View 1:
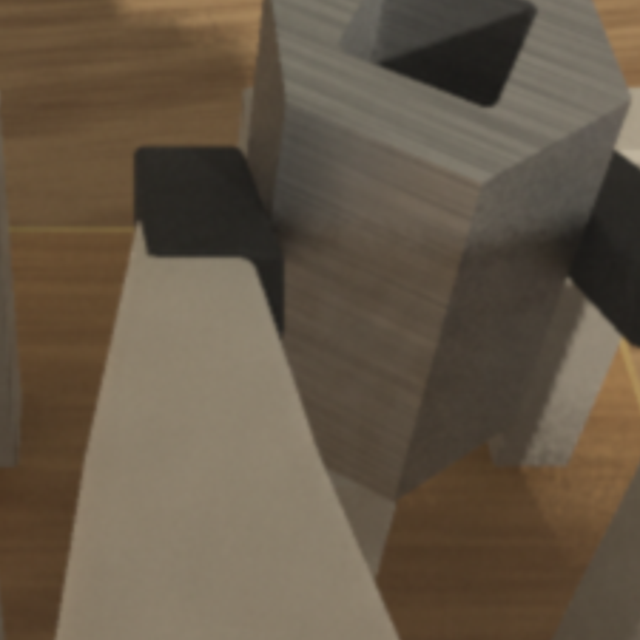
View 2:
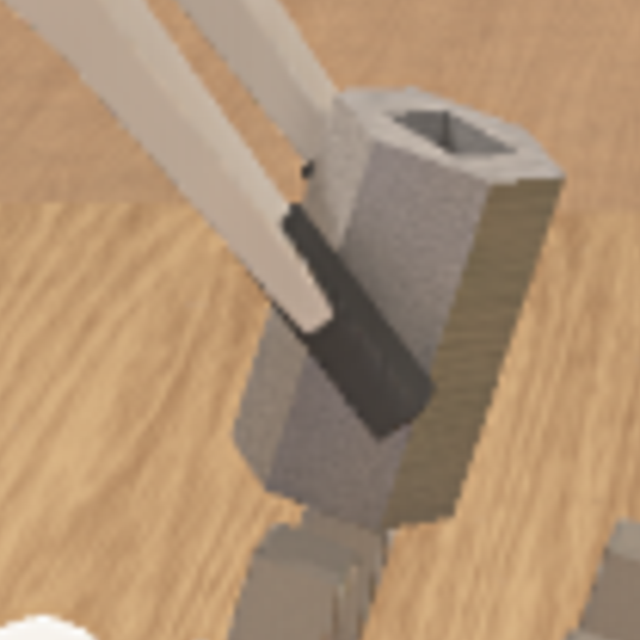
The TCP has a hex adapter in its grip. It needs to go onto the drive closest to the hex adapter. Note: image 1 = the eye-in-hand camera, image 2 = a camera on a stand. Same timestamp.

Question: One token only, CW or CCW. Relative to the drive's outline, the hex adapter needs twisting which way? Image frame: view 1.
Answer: CCW
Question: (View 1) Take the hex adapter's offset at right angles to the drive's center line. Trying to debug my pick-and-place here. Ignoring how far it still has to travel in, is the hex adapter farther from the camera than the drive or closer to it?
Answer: Farther
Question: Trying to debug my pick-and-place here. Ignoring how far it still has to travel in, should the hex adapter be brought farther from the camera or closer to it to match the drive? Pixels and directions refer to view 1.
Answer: Closer
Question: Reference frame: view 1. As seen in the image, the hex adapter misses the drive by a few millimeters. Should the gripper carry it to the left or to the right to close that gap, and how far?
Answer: To the left, 1 mm
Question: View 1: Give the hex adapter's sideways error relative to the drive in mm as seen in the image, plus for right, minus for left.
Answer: +1 mm
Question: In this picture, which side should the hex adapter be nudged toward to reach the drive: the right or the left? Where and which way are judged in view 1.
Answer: It should be nudged toward the left.
